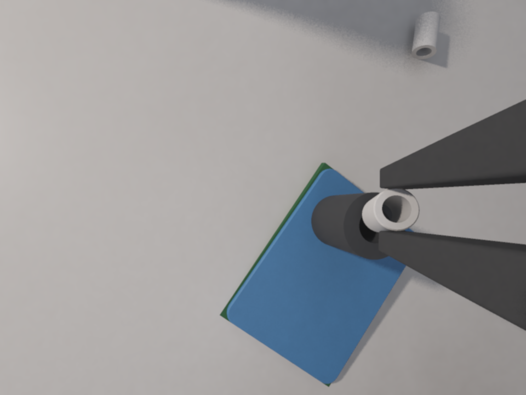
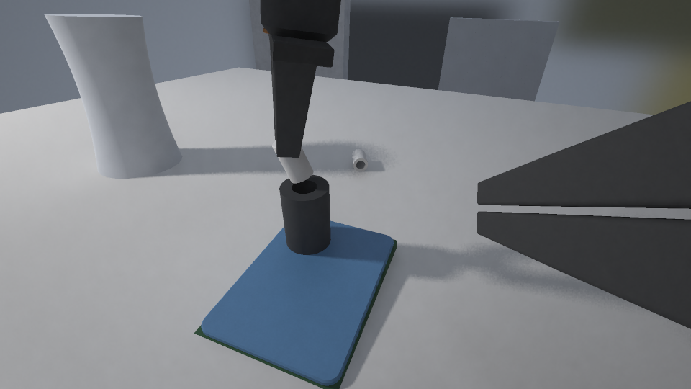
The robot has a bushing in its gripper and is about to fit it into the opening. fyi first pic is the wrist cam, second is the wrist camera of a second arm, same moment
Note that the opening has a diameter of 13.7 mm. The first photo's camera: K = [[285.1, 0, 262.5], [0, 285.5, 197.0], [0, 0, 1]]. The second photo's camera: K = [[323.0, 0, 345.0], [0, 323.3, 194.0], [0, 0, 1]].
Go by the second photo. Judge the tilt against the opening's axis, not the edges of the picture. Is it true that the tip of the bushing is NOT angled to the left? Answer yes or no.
yes
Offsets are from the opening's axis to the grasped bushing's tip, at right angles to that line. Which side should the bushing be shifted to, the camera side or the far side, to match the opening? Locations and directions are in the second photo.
The camera side, 4.5 mm.
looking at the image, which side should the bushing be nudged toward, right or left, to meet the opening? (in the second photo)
right
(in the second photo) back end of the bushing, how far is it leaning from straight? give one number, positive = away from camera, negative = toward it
+5°
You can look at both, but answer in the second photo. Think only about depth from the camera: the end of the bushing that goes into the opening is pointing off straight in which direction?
Toward the camera
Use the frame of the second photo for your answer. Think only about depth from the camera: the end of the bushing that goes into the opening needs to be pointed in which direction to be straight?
Away from the camera
